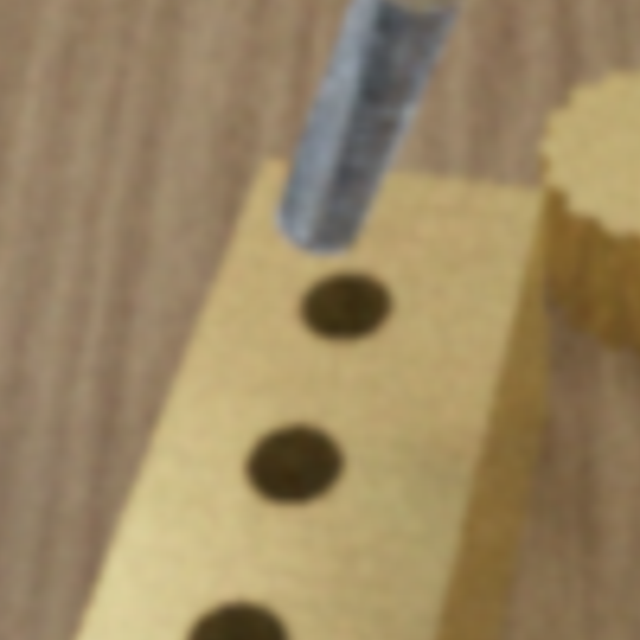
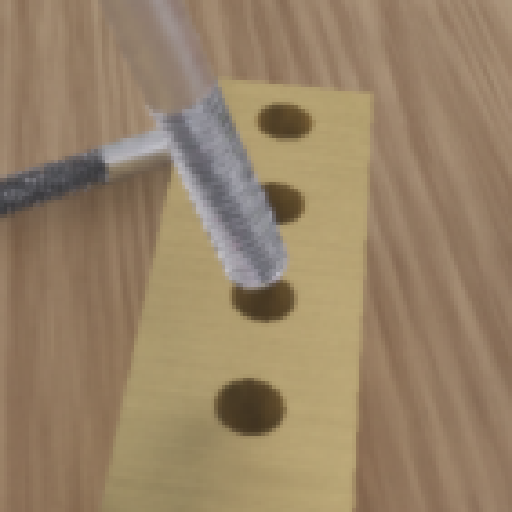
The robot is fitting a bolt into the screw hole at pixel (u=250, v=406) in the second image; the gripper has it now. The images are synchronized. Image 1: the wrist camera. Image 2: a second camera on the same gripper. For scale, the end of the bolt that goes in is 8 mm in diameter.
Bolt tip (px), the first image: (316, 224)
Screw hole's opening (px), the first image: (345, 306)
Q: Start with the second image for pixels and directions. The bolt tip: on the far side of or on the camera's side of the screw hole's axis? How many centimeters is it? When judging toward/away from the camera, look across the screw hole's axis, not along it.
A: Far side, 0.7 cm
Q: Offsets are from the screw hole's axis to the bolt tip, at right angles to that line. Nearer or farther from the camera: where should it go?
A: nearer
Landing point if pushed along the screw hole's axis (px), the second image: (246, 363)
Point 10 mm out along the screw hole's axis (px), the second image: (256, 359)
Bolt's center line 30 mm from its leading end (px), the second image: (177, 82)
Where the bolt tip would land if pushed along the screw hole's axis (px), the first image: (338, 363)
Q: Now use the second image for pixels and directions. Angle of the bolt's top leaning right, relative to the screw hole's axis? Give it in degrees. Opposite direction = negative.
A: -21
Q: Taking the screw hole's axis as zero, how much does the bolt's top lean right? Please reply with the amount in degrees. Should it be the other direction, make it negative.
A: -21
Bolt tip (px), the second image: (258, 265)
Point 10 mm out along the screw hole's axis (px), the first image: (335, 236)
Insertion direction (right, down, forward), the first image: [-0.01, 0.65, 0.76]
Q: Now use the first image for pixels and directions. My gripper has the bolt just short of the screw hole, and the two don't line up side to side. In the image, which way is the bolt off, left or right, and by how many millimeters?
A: Left, 2 mm
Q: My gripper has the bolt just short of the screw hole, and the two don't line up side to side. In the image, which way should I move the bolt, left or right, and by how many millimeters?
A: Right, 2 mm
